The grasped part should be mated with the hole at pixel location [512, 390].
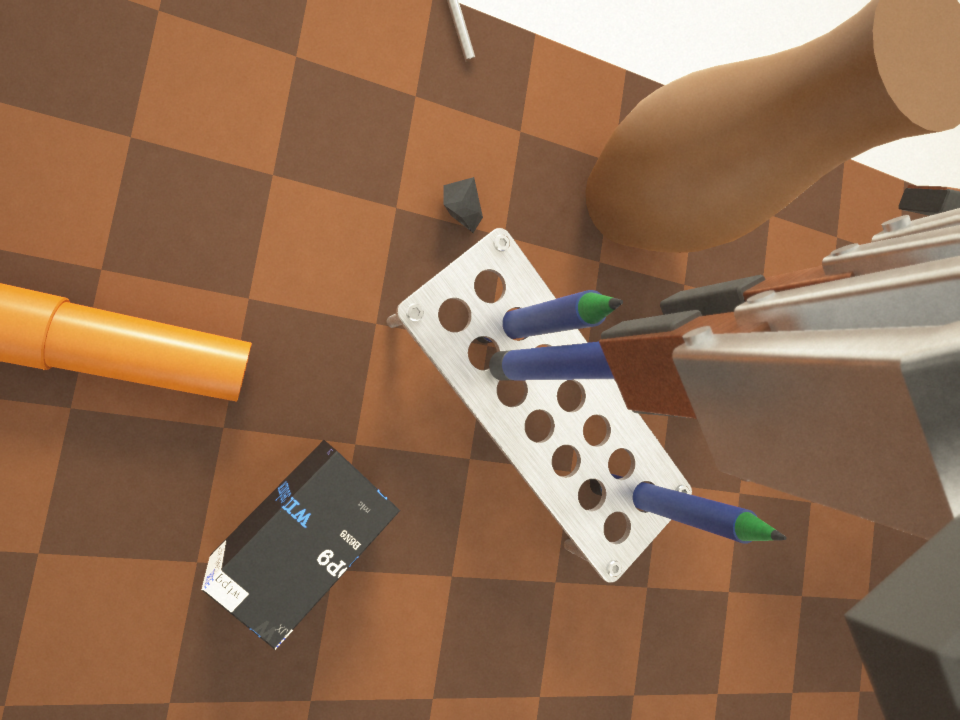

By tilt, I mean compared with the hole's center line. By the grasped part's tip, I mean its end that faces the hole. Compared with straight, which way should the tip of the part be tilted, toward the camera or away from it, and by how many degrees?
Away from the camera, 7.1°

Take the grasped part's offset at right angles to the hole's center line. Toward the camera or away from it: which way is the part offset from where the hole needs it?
Toward

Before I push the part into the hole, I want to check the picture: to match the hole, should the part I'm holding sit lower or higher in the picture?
lower
